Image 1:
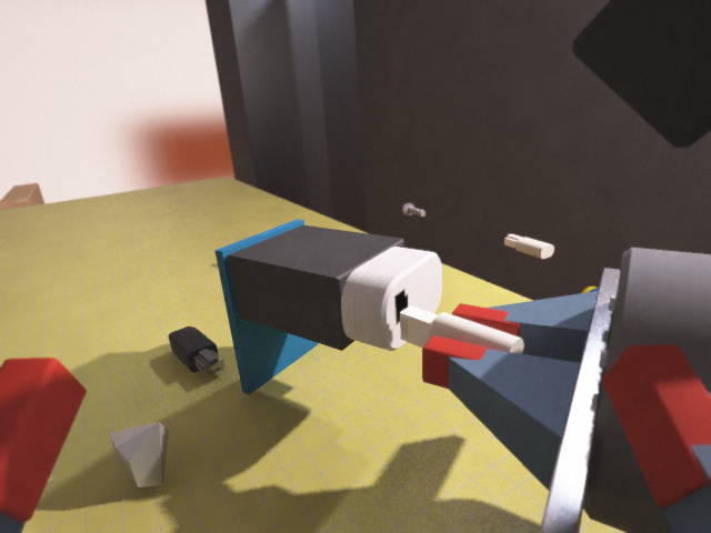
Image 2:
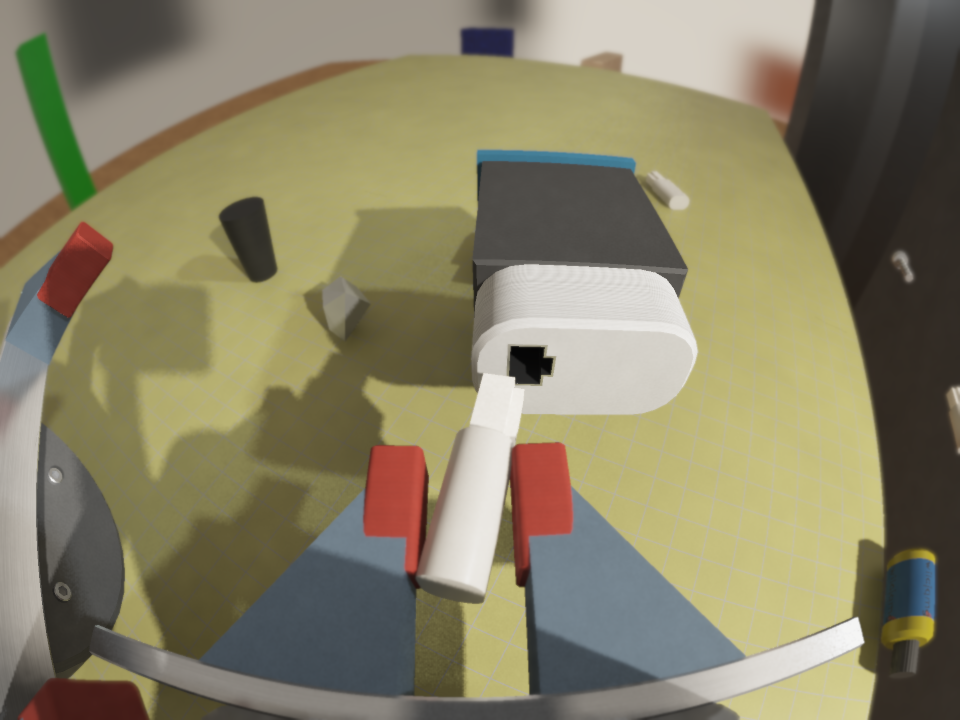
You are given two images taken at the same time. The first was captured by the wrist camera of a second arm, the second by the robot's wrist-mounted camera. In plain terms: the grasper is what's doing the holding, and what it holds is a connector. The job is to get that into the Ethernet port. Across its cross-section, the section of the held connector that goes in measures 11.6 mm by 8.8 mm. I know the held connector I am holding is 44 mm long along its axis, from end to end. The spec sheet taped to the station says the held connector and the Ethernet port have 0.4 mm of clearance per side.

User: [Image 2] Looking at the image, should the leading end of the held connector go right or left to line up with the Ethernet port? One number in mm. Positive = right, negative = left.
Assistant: +6.0
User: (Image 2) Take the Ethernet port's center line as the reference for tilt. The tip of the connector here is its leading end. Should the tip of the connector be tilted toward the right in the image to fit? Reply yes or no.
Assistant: no
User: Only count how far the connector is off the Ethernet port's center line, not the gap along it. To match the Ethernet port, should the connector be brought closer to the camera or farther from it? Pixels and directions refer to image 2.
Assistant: Closer
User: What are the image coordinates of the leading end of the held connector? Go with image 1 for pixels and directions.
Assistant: (405, 322)
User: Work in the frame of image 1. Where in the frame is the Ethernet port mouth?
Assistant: (400, 306)
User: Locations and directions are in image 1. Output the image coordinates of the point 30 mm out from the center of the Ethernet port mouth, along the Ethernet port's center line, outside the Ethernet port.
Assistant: (473, 323)
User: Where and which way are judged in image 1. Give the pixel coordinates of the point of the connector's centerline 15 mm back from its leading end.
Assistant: (437, 334)
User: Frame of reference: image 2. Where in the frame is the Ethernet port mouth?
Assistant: (525, 365)
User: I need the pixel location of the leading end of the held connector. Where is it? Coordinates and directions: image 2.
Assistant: (498, 391)
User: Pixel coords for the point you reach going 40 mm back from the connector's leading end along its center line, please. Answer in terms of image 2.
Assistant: (456, 569)
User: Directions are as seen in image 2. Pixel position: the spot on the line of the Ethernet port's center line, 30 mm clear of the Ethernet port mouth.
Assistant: (529, 488)
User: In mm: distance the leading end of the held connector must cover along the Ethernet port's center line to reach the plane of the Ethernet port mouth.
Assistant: 5.3 mm
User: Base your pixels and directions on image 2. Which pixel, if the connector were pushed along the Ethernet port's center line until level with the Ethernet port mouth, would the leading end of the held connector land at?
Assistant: (499, 373)
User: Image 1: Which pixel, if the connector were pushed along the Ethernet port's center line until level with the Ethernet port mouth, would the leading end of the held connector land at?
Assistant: (393, 319)
